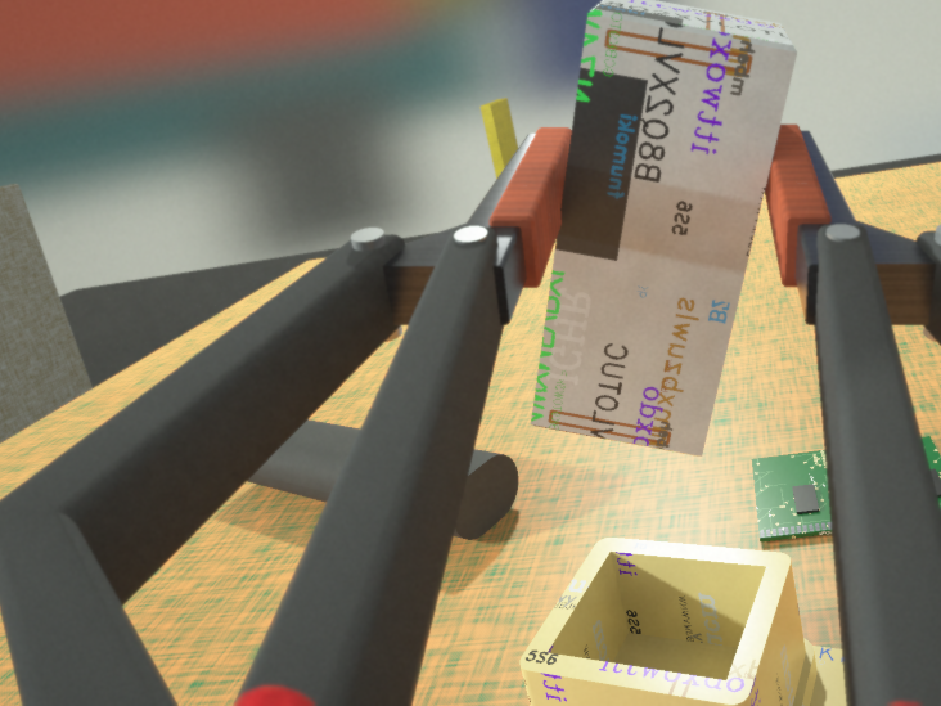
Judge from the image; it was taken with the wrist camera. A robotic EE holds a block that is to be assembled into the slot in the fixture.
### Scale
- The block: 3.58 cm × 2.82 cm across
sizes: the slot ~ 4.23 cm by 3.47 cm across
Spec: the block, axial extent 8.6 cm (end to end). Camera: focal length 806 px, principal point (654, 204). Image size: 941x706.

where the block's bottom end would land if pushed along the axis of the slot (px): (663, 601)
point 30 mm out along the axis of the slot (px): (637, 494)
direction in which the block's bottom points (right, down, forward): [-0.17, 0.92, 0.36]
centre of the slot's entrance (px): (661, 607)
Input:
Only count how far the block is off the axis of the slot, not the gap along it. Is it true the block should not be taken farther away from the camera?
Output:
Yes
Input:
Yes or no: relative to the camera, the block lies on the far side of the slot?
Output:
Yes
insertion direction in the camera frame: [0.18, 0.96, 0.22]
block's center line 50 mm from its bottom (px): (661, 195)
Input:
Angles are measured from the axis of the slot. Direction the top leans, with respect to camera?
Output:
Toward the camera.
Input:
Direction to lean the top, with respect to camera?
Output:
Away from the camera.
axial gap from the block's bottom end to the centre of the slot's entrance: 51.4 mm
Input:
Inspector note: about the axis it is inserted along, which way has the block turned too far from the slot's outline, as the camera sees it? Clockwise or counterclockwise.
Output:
counterclockwise
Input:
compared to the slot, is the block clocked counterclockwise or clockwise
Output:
counterclockwise
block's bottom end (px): (622, 403)
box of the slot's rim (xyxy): [547, 551, 766, 680]
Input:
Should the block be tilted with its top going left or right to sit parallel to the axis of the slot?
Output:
left
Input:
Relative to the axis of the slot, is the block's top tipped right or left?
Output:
right
